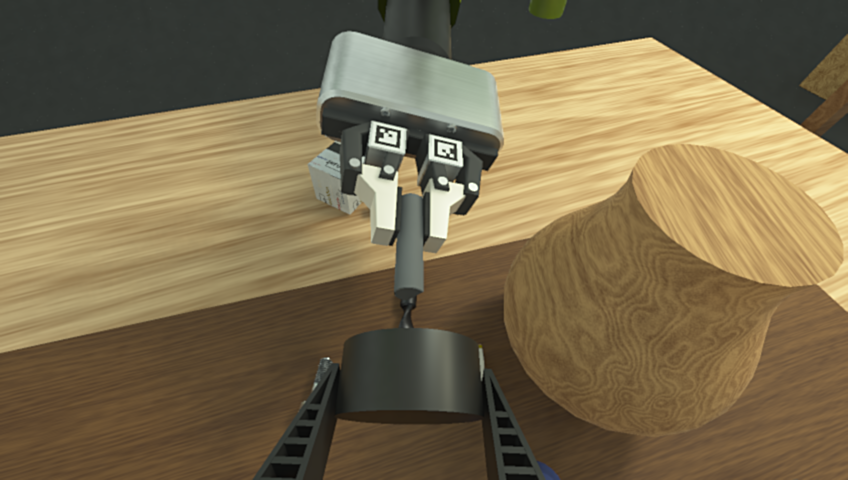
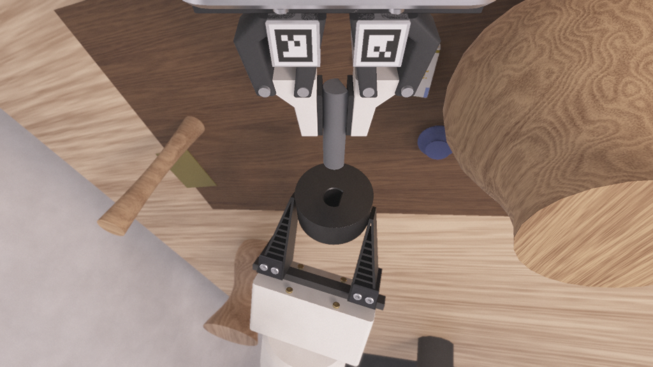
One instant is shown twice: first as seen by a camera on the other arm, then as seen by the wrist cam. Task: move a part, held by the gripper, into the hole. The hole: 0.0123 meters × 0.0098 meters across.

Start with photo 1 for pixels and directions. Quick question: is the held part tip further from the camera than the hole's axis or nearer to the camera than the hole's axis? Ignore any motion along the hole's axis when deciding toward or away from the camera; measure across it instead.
Further
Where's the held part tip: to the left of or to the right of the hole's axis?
Left
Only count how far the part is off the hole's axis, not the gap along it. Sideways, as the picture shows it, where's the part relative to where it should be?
Too far left
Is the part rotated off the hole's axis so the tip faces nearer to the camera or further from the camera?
Nearer
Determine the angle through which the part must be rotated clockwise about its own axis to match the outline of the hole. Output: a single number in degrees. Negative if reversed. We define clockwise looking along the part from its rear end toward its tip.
+40.2
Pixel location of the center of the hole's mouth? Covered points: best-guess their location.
(413, 346)
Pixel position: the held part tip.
(408, 294)
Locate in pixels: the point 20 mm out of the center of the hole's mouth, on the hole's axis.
(415, 292)
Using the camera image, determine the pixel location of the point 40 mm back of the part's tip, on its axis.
(410, 214)
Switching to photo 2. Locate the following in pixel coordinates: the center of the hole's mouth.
(334, 197)
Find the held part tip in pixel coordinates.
(334, 161)
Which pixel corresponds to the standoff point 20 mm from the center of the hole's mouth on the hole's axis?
(334, 176)
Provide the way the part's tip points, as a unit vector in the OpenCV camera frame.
[0.00, 0.61, 0.79]
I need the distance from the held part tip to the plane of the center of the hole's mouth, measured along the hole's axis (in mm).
22.5 mm
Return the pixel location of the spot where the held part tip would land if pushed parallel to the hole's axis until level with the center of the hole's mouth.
(333, 185)
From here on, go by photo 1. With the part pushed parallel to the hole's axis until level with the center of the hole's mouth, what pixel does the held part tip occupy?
(407, 352)
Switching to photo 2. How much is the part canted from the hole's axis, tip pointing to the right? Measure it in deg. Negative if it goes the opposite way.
+0.1
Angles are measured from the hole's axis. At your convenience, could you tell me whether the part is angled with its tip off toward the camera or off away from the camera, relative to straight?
Toward
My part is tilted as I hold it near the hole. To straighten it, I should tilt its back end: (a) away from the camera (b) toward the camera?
b
